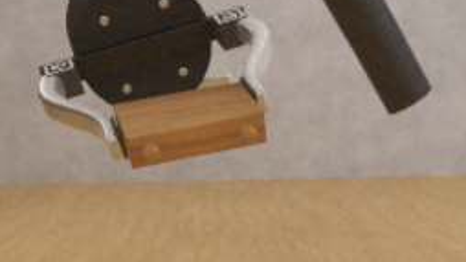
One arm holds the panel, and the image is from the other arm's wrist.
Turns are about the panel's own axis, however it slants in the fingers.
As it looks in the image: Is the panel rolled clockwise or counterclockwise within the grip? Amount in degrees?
7° clockwise
